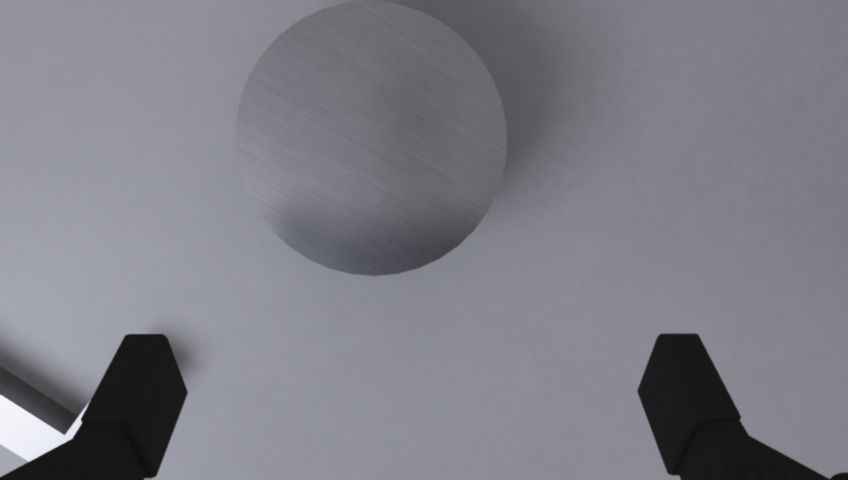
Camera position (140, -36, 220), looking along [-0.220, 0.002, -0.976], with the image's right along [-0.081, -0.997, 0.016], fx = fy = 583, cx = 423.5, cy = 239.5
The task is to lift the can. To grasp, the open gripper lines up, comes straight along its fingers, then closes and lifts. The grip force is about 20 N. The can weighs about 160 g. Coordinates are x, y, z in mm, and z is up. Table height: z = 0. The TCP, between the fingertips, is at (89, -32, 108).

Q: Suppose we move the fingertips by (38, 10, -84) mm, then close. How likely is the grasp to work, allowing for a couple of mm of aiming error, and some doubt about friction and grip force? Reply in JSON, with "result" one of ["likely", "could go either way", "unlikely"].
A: {"result": "likely"}

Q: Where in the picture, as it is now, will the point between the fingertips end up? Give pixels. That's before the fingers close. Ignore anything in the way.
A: (374, 154)

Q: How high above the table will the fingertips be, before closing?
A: 25 mm
